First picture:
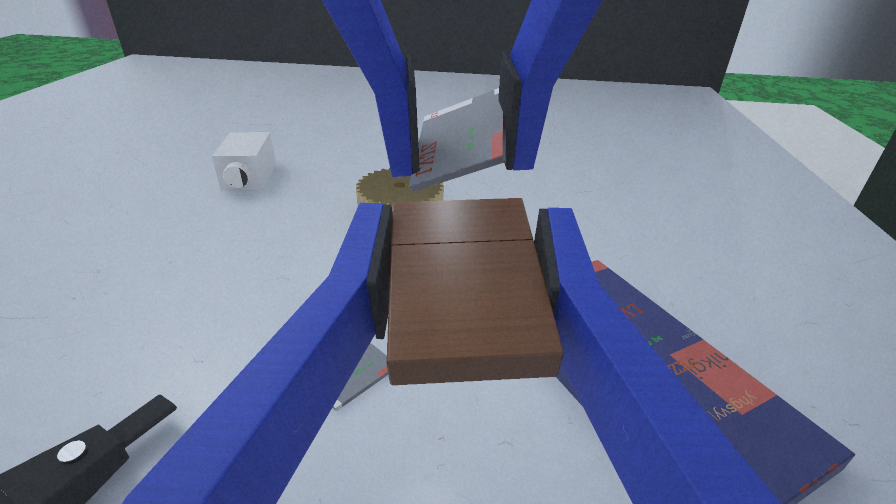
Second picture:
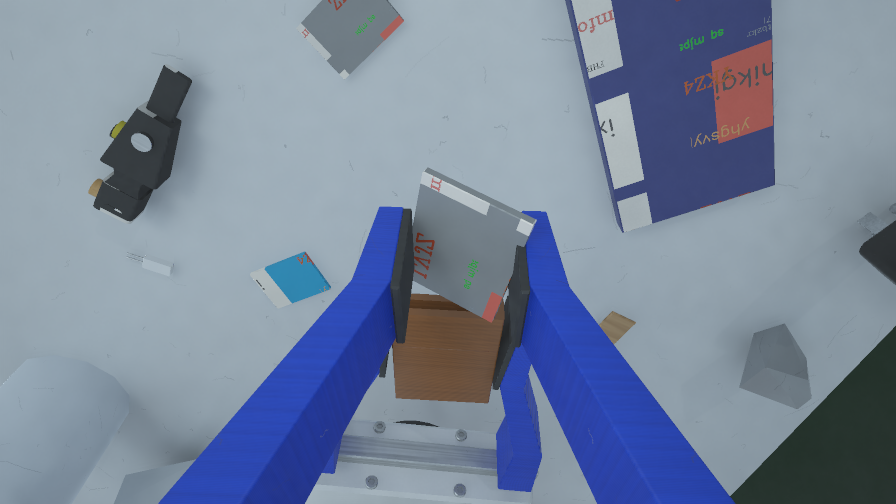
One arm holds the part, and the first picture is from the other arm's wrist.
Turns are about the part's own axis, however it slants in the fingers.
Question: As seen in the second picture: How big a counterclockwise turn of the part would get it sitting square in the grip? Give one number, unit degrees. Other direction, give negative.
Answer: 25
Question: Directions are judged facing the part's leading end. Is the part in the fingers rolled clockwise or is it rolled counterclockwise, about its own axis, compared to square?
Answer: Counterclockwise
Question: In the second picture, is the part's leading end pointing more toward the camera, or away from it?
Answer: Away
